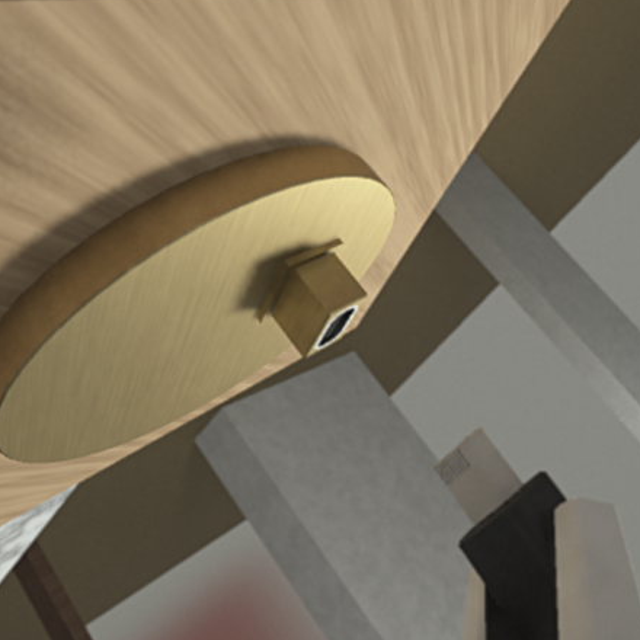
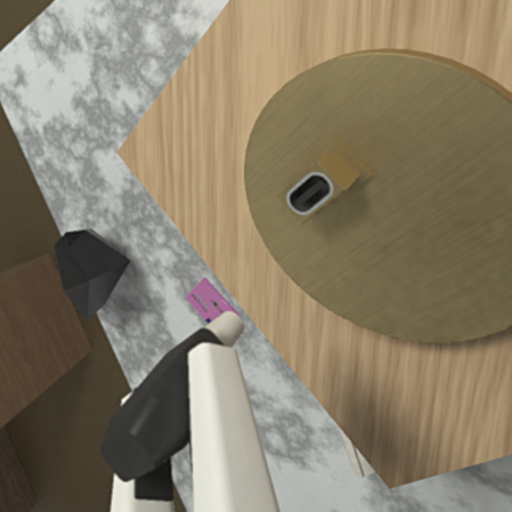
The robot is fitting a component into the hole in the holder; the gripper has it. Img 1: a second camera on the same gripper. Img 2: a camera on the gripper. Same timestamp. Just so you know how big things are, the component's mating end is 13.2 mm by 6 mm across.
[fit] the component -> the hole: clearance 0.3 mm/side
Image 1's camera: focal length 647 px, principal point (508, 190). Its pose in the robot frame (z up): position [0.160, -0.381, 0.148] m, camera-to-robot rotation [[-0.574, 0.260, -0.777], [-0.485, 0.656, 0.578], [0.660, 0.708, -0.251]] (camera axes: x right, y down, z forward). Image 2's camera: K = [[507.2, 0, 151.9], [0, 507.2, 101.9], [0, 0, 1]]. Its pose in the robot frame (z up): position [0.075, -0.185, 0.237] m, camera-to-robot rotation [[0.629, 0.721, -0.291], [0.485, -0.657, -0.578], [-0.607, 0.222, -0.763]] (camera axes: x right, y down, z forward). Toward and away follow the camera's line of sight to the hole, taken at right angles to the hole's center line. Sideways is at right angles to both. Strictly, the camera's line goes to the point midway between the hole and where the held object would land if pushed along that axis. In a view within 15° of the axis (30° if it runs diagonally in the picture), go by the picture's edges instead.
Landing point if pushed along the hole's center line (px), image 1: (332, 289)
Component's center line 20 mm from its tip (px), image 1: (530, 549)
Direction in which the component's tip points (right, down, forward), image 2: [0.57, -0.26, 0.78]
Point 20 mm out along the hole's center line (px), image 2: (279, 222)
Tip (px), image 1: (456, 447)
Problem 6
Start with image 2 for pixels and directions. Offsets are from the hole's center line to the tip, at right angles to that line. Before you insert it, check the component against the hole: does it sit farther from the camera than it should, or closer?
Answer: Farther
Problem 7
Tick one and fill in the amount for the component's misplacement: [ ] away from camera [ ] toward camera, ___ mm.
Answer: Away from camera, 22.1 mm
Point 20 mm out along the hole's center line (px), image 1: (392, 399)
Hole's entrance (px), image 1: (336, 327)
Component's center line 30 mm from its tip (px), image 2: (153, 421)
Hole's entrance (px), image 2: (309, 193)
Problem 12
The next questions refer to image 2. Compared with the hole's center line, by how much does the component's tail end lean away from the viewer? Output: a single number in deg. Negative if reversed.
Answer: 0.3
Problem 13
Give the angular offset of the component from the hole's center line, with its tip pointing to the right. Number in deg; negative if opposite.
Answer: -3.0
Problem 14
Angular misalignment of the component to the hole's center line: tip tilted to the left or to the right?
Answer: Left
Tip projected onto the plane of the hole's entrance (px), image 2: (286, 259)
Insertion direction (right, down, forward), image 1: [-0.66, -0.71, 0.25]
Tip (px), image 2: (224, 328)
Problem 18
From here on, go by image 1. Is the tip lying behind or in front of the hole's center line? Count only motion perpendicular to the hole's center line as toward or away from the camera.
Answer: In front
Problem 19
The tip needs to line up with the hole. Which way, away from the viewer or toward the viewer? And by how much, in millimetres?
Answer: Away, 23.1 mm
